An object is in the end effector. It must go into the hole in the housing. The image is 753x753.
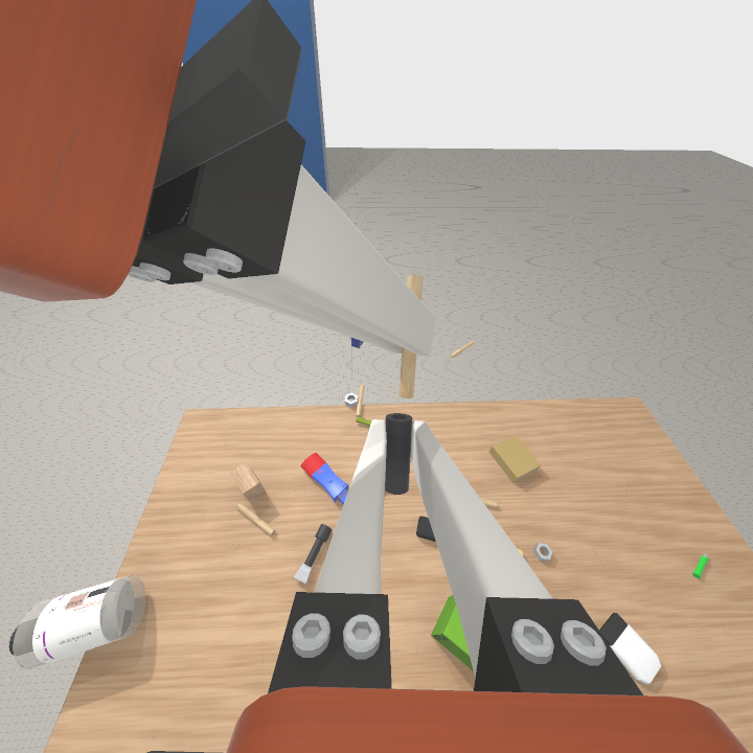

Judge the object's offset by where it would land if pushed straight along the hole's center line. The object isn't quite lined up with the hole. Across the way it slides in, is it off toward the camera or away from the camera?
away

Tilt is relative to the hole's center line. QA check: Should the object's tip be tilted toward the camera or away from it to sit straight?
The tip should be tilted 3° away from the camera.

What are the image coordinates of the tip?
(406, 396)

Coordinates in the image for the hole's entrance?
(399, 417)

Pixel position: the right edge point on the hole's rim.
(406, 417)

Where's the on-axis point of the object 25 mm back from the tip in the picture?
(409, 346)

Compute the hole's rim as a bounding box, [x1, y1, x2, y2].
[391, 414, 406, 419]

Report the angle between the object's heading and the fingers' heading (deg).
77°

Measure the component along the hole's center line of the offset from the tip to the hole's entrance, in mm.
9.4 mm

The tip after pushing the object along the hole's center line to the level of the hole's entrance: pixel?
(405, 414)

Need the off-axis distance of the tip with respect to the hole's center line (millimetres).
5.1 mm
